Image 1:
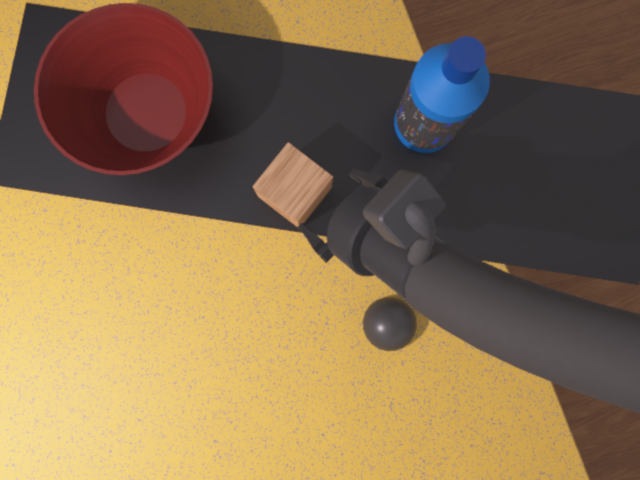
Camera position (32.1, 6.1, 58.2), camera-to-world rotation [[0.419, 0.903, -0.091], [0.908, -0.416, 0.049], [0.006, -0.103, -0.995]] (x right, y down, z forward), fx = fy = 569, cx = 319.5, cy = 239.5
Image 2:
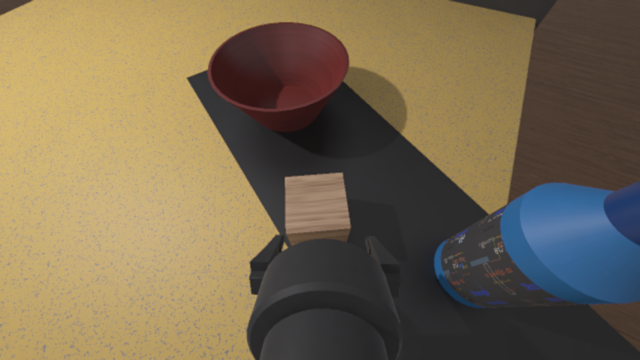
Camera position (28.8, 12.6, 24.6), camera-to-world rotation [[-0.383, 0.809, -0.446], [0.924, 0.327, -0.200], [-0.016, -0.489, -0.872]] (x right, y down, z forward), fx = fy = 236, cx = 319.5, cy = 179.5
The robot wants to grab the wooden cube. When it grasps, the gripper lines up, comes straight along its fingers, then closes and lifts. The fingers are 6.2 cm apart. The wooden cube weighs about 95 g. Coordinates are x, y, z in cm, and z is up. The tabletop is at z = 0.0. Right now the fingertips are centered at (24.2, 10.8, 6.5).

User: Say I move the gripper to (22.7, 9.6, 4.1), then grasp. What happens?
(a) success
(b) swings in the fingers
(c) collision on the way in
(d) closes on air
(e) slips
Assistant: a
